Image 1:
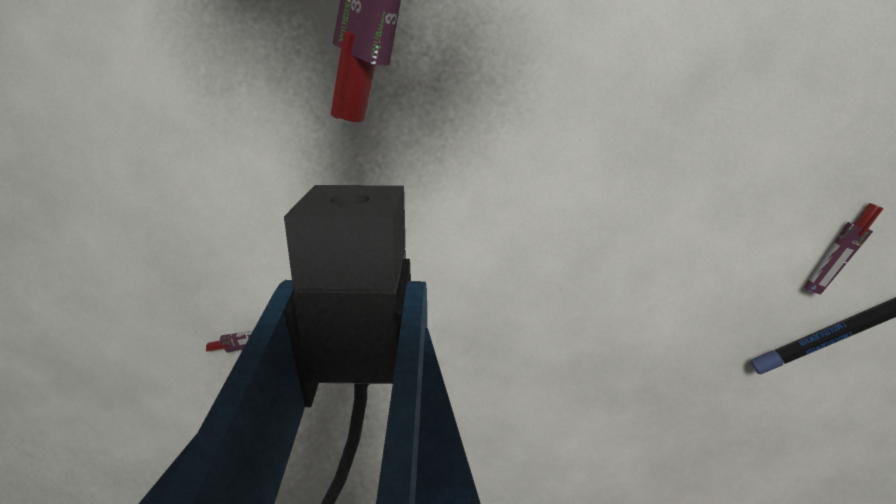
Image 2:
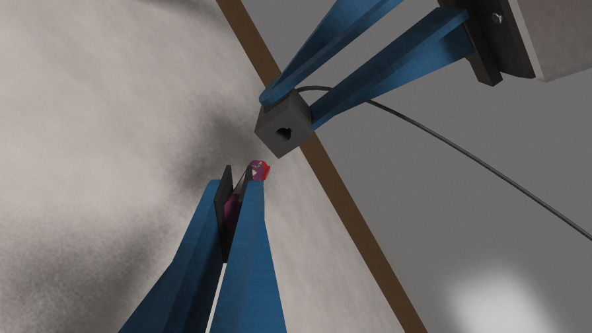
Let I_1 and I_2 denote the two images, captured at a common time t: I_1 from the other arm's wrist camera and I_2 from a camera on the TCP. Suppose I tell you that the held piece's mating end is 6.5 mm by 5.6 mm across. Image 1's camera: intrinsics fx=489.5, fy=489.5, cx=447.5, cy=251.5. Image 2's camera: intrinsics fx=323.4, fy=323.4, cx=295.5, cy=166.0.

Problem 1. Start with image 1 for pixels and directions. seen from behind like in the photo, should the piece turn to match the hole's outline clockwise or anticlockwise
anticlockwise
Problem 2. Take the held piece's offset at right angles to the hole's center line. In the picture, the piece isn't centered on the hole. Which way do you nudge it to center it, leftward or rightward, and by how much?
Leftward, 1 mm
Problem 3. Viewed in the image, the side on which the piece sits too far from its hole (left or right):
Right
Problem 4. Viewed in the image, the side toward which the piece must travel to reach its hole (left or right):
Left
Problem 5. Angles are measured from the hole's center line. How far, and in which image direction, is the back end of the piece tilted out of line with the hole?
13° to the right
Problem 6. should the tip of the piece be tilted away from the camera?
no
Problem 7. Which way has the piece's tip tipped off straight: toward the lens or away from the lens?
Away from the lens, by 12°.
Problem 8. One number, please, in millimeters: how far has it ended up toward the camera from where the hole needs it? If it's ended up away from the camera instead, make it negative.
-12 mm
